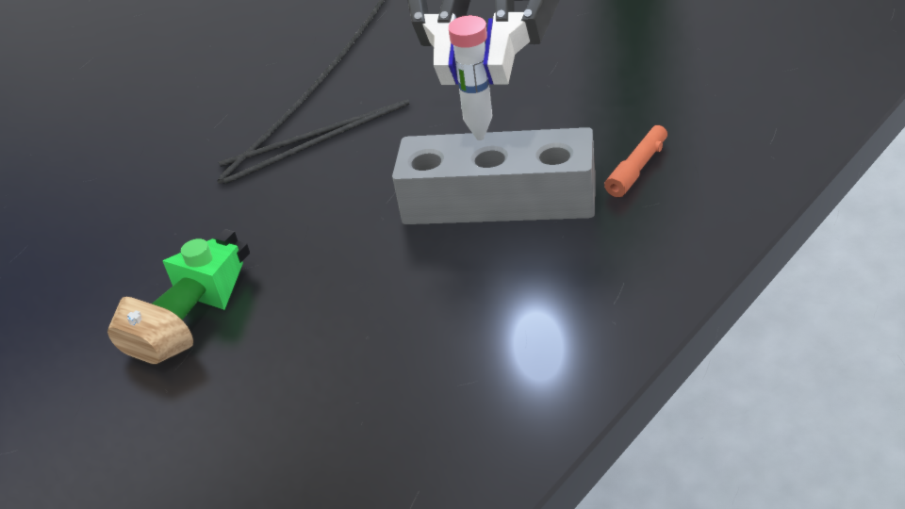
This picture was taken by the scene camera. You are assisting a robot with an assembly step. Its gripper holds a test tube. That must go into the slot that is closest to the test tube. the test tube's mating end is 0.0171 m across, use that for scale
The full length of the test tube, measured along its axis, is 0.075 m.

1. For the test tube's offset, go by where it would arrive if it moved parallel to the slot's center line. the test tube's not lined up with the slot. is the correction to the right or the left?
to the right
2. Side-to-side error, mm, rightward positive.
-4 mm
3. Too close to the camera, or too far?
Too far.
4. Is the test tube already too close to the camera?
No
